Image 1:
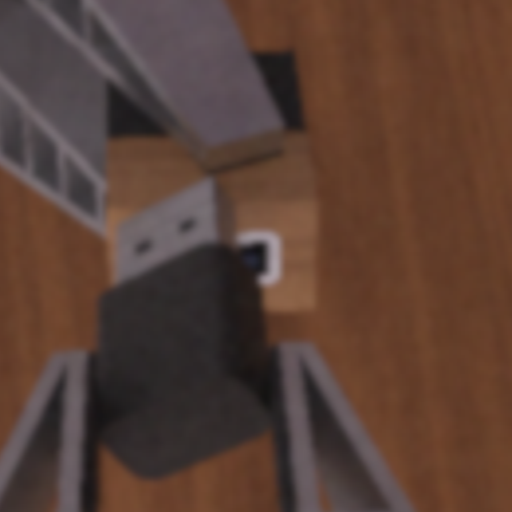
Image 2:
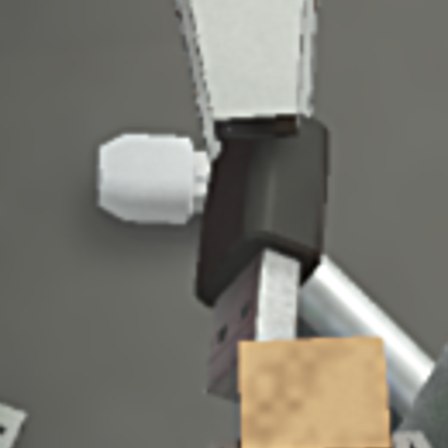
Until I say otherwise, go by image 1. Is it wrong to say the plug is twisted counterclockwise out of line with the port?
No
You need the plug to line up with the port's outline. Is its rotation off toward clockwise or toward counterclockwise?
It's off toward counterclockwise.
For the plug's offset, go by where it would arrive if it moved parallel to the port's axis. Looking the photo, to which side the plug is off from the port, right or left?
Left
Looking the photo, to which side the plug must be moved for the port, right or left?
Right
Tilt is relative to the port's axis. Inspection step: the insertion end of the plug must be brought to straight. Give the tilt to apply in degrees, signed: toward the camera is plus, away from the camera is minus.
-5.2°
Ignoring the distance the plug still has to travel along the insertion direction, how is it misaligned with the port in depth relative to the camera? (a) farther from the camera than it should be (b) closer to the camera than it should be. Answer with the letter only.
b
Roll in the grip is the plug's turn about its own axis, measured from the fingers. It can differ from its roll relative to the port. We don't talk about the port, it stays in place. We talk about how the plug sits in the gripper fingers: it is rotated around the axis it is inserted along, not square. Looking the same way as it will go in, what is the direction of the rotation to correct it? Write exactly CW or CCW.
CW
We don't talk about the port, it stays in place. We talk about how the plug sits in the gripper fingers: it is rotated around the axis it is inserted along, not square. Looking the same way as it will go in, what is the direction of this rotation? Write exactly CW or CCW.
CCW
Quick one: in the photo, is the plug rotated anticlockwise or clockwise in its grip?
It's rotated anticlockwise in its grip.
